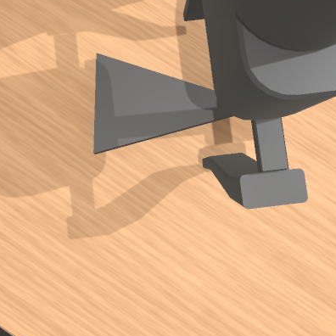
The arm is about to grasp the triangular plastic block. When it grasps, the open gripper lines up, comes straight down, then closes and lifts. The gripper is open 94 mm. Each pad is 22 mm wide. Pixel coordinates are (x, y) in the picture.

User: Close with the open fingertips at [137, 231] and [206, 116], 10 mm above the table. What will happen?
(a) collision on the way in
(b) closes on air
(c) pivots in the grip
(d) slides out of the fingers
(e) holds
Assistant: a
